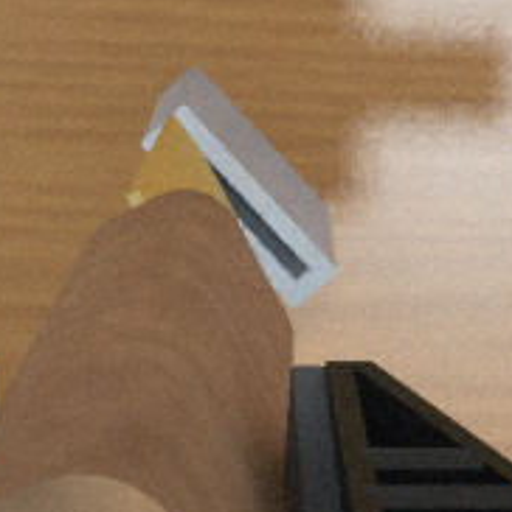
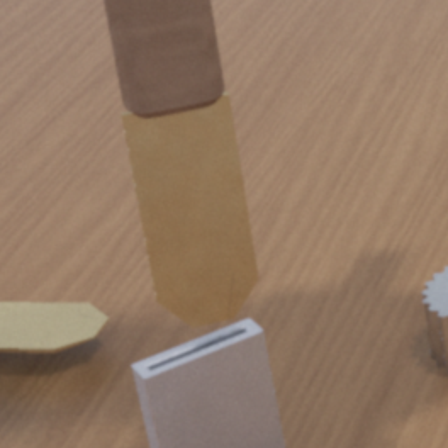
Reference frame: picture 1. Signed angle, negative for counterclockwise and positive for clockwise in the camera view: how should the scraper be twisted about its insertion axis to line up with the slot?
-15°

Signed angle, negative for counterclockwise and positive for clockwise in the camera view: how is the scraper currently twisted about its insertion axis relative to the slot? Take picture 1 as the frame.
15°

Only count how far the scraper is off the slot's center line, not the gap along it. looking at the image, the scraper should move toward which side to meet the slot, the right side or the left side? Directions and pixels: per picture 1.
the right side

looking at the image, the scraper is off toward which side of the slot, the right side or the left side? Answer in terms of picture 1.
the left side

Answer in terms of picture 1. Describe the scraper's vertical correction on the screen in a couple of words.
Move it down
